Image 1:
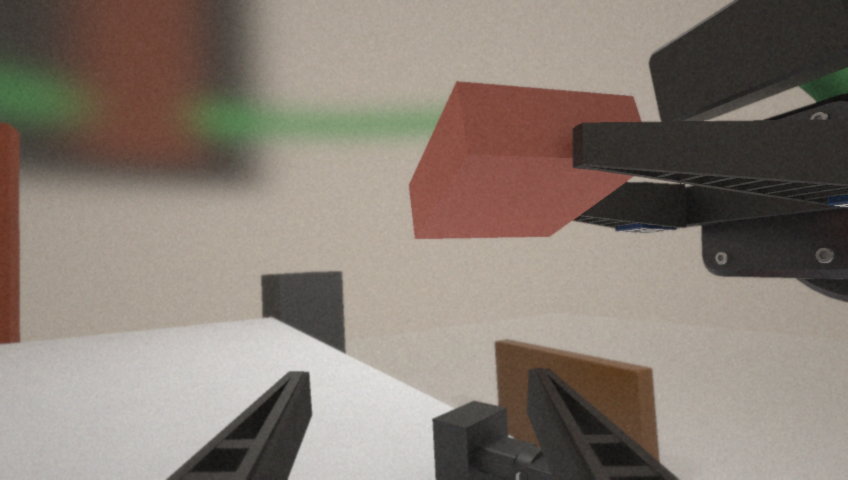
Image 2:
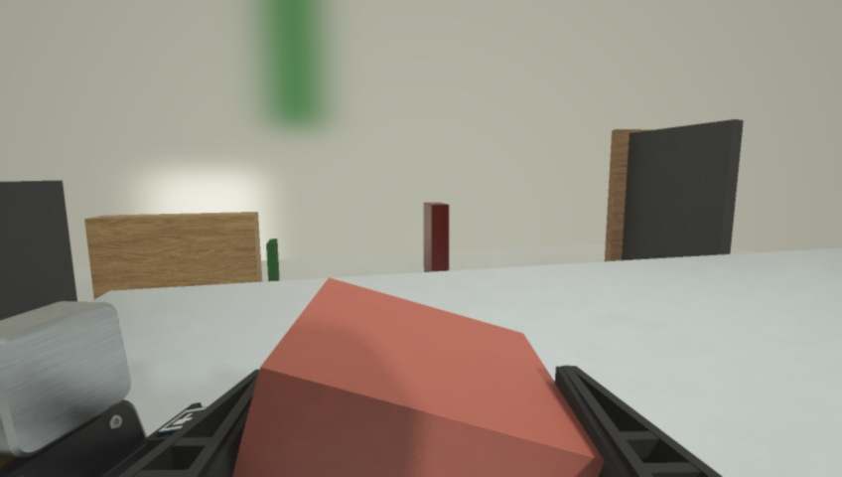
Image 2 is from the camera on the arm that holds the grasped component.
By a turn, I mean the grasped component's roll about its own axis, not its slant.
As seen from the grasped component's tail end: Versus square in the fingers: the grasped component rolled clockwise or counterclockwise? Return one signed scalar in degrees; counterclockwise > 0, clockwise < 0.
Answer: -17
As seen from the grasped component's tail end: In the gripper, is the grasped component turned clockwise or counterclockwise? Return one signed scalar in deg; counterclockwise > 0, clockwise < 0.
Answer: -17
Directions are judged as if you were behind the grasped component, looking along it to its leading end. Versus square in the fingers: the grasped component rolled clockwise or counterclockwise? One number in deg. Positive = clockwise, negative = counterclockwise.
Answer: 17
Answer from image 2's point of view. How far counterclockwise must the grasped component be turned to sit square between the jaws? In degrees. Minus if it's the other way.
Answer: 17
